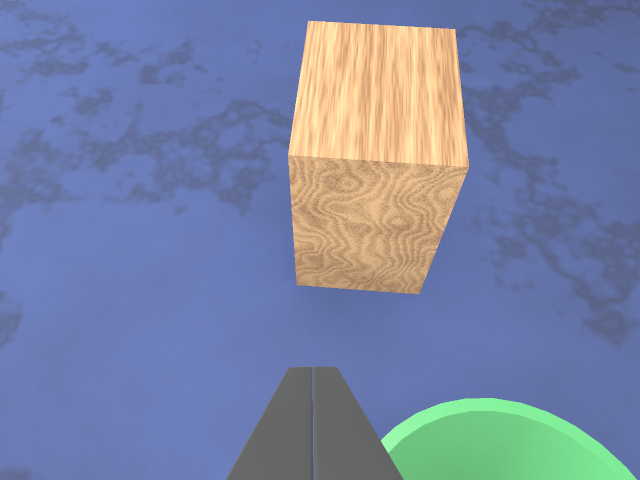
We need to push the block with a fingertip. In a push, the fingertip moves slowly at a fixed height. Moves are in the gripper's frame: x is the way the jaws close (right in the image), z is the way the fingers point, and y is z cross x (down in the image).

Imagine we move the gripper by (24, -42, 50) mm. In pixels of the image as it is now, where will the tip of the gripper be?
(385, 171)

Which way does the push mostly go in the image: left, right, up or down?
up

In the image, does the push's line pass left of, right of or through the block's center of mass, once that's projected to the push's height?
Right of it

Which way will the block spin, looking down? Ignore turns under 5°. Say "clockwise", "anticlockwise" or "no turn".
anticlockwise
